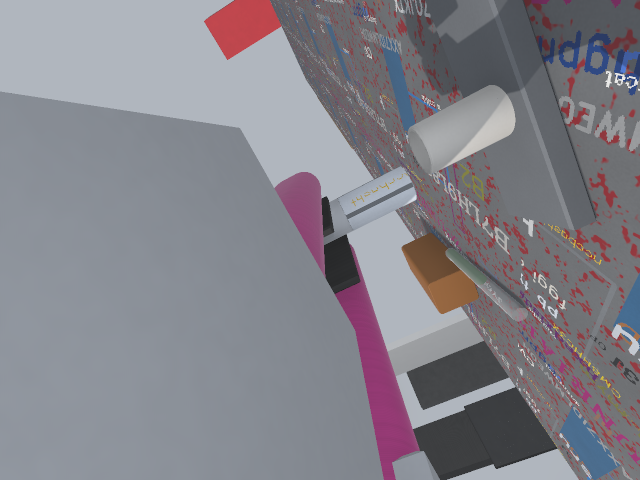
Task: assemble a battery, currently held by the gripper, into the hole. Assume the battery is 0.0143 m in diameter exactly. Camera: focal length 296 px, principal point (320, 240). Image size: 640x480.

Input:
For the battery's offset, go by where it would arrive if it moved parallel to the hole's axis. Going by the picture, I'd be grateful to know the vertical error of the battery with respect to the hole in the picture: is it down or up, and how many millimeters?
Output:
Down, 8.2 mm

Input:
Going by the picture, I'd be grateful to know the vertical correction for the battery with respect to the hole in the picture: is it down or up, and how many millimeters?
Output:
Up, 8.2 mm

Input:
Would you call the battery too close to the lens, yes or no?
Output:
No

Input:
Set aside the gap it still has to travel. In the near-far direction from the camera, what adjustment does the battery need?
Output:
Move it nearer the camera.

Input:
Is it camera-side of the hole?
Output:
No.
